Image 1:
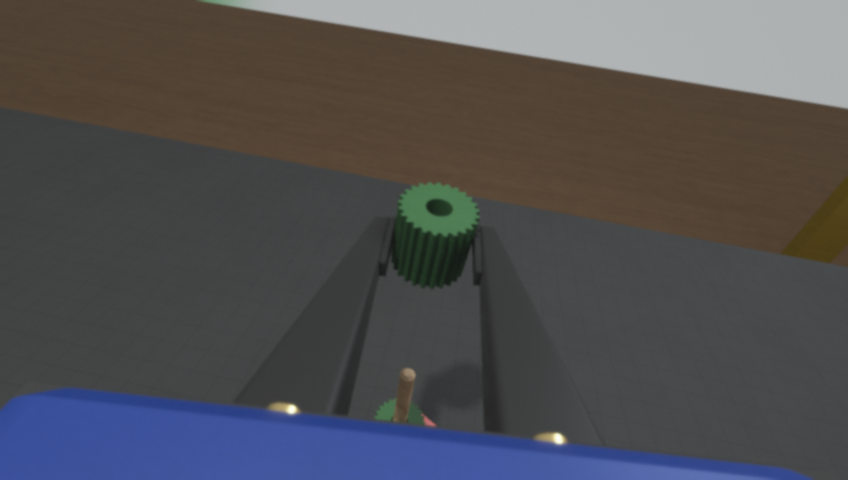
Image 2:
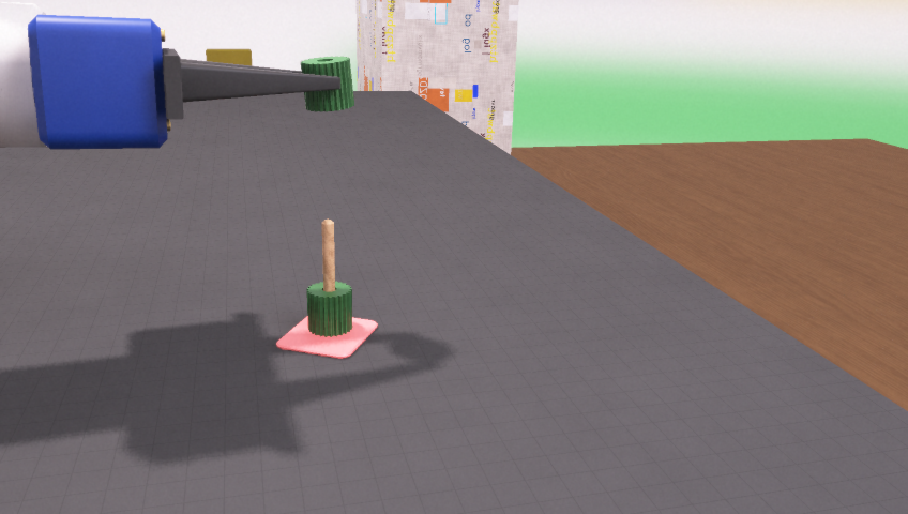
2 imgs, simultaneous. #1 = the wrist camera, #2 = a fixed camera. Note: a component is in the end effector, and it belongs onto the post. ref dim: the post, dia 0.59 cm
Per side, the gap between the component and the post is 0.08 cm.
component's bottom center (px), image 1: (427, 260)
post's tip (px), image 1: (408, 372)
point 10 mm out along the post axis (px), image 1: (410, 356)
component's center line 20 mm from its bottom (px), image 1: (438, 210)
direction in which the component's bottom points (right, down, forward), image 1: [-0.13, 0.71, 0.70]
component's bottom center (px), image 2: (330, 106)
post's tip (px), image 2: (327, 220)
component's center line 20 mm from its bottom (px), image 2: (325, 62)
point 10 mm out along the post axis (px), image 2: (327, 200)
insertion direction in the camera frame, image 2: [-0.03, 0.94, 0.33]
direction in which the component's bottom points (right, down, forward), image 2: [0.05, 0.92, 0.39]
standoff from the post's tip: 54.4 mm
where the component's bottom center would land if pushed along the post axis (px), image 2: (333, 219)
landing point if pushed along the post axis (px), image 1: (409, 367)

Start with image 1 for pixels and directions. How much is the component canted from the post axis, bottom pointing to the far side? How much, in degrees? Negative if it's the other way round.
6

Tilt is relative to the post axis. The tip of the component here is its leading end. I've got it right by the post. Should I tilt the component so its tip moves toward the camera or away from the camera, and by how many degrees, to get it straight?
Tip toward the camera, 6°

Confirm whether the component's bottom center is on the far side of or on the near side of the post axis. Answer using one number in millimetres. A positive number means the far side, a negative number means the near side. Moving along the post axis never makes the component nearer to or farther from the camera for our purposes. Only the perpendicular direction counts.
2.5

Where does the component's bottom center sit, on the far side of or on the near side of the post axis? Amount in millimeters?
far side, 2.5 mm
